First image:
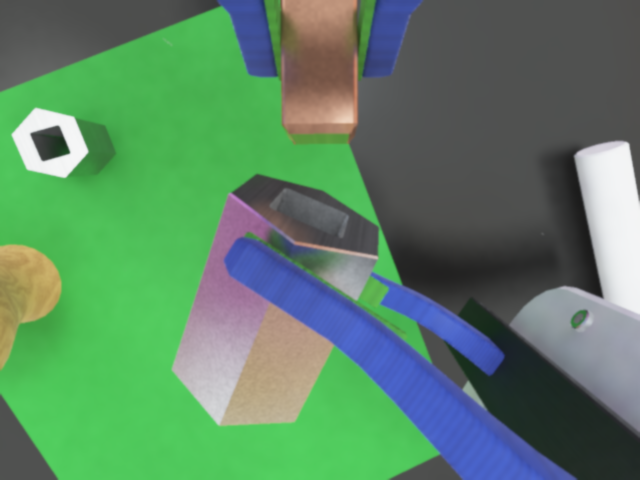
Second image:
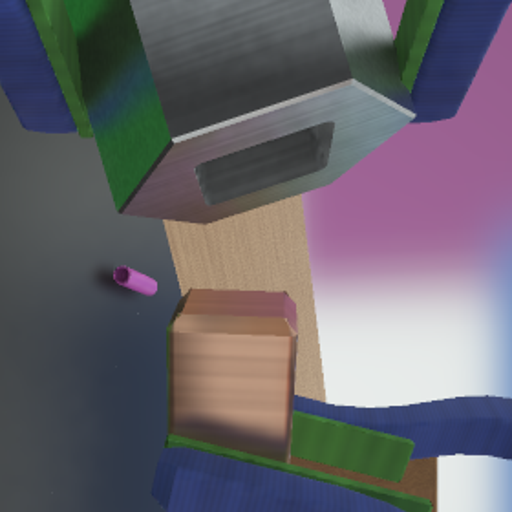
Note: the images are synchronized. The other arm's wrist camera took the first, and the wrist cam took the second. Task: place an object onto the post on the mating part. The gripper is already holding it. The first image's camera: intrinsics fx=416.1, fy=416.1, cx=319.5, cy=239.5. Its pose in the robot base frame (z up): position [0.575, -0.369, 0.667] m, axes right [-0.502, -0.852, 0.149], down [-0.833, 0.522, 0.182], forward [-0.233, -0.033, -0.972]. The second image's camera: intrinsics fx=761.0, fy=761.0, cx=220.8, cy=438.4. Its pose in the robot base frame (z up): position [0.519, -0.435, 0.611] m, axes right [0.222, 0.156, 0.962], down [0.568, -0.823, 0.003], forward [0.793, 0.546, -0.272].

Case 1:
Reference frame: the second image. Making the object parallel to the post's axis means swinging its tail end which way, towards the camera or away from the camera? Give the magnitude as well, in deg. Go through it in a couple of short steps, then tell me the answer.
If it were straight, the object would be seen about 84° from end-on
It's seen about 108° from end-on
Its tail end leans 108 - 84 = 24° away from the camera, so its leading end points towards the camera
Final answer: towards, 24°
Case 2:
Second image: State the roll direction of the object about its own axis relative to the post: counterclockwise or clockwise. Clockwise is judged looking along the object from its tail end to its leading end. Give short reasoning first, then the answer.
Across its leading end, its midline runs from [127, 212] to [407, 120]
Matched to the post, that would run from [128, 214] to [408, 117]
So it's rolled about 3° counterclockwise
Final answer: counterclockwise
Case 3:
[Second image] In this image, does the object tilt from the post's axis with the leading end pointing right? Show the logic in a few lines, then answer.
Leading end at [265, 167]
10 mm back along its center line: [235, 67]
If it were straight, that would be at [269, 50]
The difference has a component of 33.9 px left
At about 10.7 px/mm, that's 33.9 / 10.7 = 3.2 mm
Its tail end leans asin(3.2 / 10) = 19° that way, so its leading end points right
Final answer: yes
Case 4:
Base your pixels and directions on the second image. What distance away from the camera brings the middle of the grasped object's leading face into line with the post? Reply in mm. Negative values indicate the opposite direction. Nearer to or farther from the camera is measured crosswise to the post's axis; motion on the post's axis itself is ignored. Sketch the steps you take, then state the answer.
The second image: leading end at [265, 167], post at [235, 302]
The first image: leading end at [311, 211], post at [320, 139]
Let g be the gap along the axis, d the offset away from the second image's camera, and s the offset to the right in the second image
s ≈ 2.5 mm
In the second image it looks 12.9 mm out along the axis: 0.97 g + 0.26 d = 12.9
In the first image it looks -1.6 mm across the axis (right is positive): -1.0 d - 0.06 s = -1.6
Solving: g = 12.9 mm, d = 1.5 mm
Final answer: -1.5
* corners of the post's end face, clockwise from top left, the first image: [288, 133], [351, 132], [349, 144], [294, 144]
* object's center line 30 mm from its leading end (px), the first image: [258, 339]
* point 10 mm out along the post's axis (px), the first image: [321, 195]
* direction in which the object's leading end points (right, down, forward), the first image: [0.37, -0.84, -0.39]
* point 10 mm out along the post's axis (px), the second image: [237, 200]
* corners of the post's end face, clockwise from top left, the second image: [189, 287], [286, 291], [287, 318], [177, 314]
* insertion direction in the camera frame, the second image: [-0.02, 0.90, 0.43]
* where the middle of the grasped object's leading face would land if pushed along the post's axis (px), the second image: [259, 299]
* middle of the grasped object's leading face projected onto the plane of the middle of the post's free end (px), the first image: [311, 136]
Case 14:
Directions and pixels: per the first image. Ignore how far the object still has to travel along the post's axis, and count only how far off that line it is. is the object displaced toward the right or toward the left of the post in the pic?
toward the left
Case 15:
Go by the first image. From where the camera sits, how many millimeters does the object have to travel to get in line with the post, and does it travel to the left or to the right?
1.7 mm, to the right
